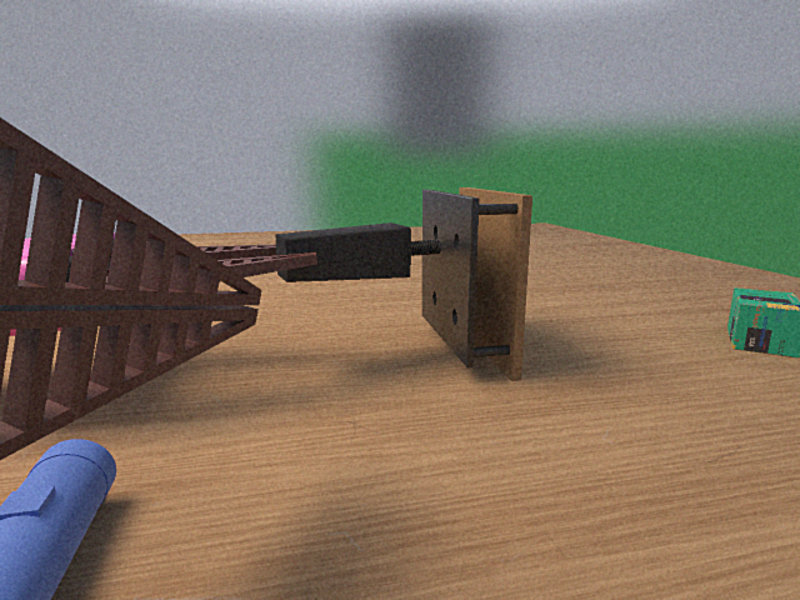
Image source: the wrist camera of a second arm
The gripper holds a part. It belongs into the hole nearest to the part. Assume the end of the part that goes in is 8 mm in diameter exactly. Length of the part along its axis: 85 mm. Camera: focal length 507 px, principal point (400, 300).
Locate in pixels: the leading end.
(438, 246)
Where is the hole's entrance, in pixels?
(435, 232)
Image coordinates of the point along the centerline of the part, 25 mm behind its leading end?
(396, 249)
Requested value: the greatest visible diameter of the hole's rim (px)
15 px
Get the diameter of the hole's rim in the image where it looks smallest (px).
4 px
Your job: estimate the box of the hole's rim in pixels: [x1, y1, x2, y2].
[433, 224, 437, 240]
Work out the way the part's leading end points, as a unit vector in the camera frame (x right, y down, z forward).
[0.90, -0.11, 0.43]
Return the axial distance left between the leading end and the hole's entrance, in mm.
1.1 mm
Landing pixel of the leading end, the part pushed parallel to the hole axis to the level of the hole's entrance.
(440, 246)
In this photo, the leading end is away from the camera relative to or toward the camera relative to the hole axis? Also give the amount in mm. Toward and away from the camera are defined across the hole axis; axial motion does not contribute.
Can't tell exactly from this view: somewhere between 14.0 mm toward and 3.0 mm toward. A closer look or another angle would help.
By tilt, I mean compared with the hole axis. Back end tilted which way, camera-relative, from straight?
Toward the camera.
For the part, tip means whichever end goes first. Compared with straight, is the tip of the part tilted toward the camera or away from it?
The tip is tilted 14° away from the camera.
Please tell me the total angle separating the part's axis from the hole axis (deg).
14°
